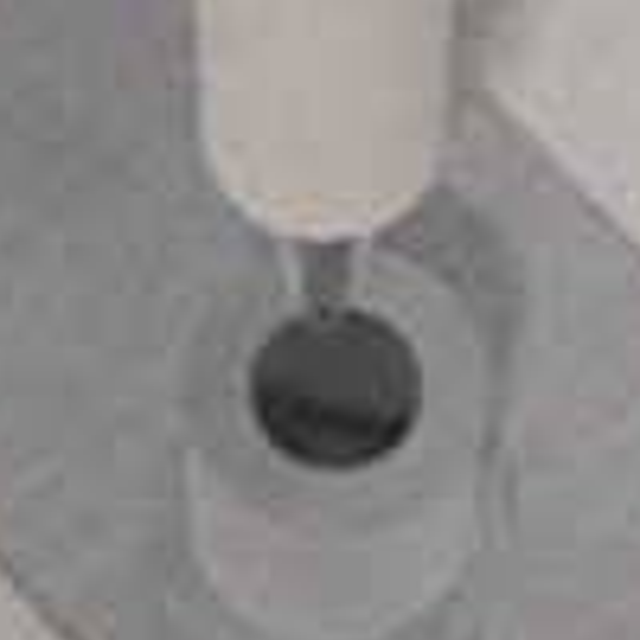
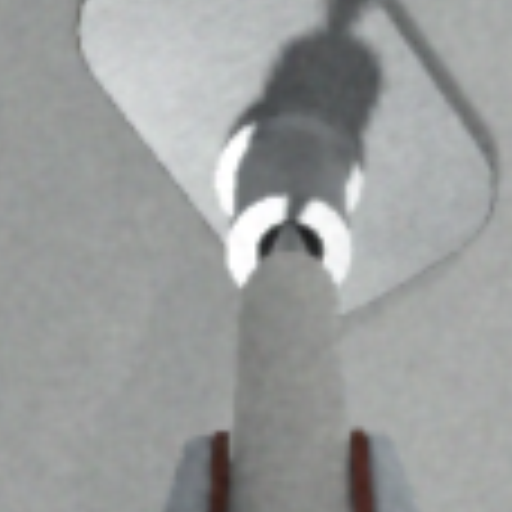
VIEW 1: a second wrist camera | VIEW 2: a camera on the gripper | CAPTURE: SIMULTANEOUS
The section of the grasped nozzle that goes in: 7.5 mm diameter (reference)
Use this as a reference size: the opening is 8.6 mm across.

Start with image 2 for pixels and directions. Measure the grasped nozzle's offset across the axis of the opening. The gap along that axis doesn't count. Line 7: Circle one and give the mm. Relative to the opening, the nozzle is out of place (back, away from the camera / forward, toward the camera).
Forward, toward the camera, 3 mm
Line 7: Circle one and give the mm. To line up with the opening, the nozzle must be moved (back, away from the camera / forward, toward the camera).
Back, away from the camera, 3 mm
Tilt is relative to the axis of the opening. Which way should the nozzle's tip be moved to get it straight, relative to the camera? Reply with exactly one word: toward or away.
toward
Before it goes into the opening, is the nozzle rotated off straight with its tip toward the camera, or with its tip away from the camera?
It's rotated with its tip away from the camera.
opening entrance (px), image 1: (336, 388)
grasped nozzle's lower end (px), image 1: (323, 321)
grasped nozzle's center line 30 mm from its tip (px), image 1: (324, 19)
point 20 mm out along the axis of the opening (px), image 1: (343, 240)
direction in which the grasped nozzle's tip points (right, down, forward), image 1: [0.00, 0.34, 0.94]
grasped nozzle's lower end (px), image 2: (288, 227)
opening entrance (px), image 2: (289, 251)
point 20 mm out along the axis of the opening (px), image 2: (290, 337)
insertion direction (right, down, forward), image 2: [-0.03, -0.34, 0.94]
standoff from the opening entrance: 0 mm
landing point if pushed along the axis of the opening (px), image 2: (288, 226)
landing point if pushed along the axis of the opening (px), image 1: (323, 322)
